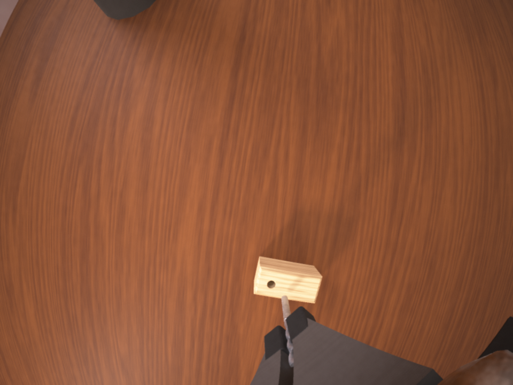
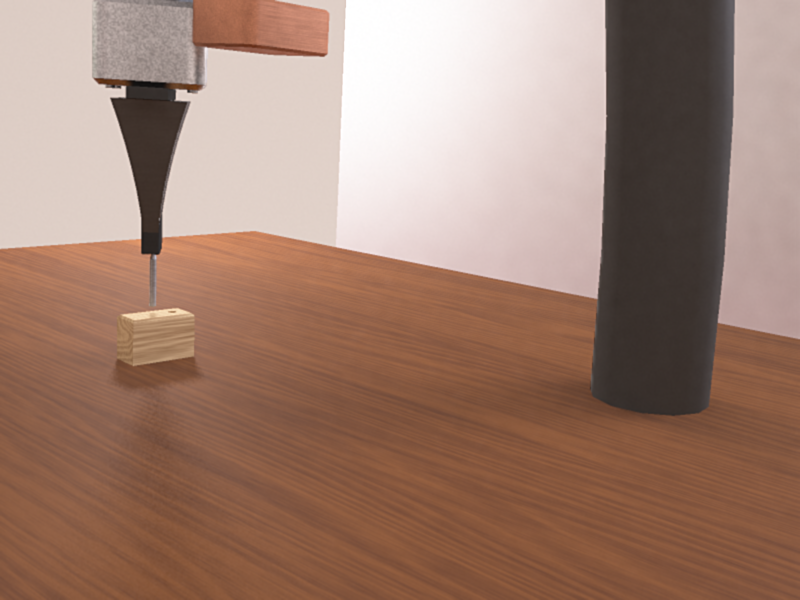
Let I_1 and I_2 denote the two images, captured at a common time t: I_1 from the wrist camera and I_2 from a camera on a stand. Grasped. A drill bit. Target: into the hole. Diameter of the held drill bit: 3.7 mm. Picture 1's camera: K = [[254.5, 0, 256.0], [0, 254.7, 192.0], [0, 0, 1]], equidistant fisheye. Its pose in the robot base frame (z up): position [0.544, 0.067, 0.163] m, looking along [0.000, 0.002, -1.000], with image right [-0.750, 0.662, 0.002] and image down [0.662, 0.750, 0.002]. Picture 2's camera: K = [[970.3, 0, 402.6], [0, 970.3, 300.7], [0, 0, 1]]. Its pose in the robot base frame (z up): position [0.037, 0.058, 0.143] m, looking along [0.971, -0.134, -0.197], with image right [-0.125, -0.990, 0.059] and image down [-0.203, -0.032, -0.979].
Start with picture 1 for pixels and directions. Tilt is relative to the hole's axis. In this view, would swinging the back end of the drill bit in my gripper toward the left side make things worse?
Yes
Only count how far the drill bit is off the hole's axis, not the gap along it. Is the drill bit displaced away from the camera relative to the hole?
Yes
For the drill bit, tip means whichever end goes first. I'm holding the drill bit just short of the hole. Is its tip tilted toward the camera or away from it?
Toward the camera.
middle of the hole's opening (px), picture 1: (271, 284)
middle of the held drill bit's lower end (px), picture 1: (284, 297)
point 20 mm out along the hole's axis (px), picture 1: (273, 298)
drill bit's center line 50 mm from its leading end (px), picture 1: (292, 350)
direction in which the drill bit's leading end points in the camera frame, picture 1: [0.04, -0.04, 1.00]
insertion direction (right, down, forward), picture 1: [0.00, 0.00, 1.00]
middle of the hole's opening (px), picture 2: (172, 311)
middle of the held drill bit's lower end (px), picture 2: (152, 306)
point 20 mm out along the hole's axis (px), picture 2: (172, 276)
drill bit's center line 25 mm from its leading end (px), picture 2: (153, 261)
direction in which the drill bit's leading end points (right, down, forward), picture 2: [-0.05, 0.99, 0.14]
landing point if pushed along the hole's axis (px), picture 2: (152, 311)
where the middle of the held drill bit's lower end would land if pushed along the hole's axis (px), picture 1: (284, 295)
